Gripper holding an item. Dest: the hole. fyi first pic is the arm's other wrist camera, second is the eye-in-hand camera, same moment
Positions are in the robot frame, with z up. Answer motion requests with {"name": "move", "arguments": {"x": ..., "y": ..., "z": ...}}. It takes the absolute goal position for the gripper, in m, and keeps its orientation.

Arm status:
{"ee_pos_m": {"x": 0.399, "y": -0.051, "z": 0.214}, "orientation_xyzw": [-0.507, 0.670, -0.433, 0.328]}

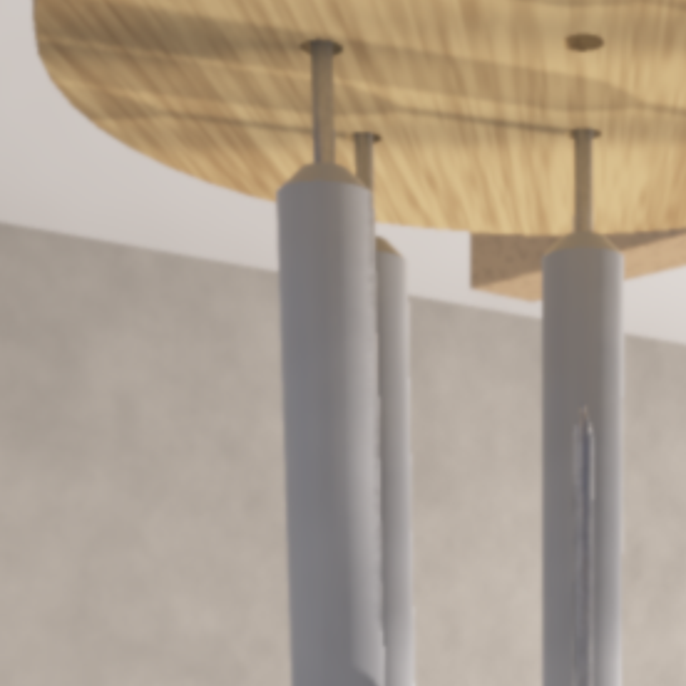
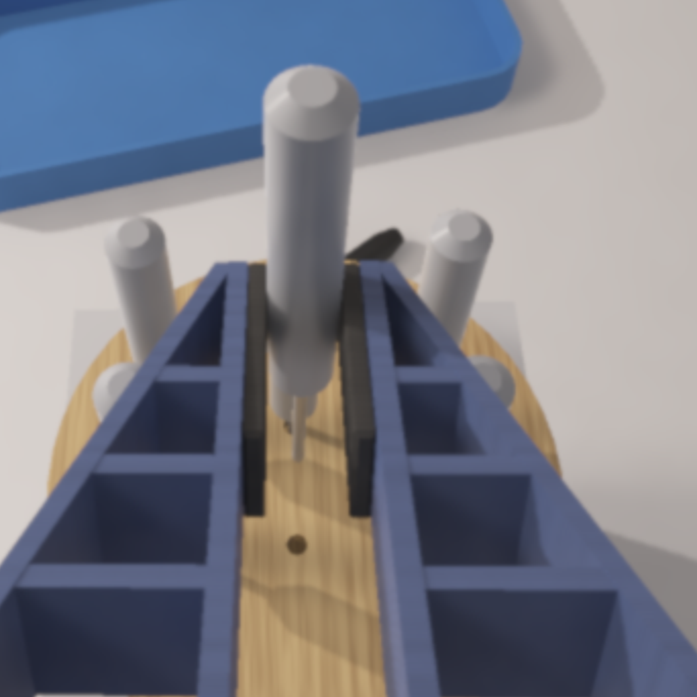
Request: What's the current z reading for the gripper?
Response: 0.214 m
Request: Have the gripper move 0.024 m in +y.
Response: {"name": "move", "arguments": {"x": 0.399, "y": -0.027, "z": 0.214}}
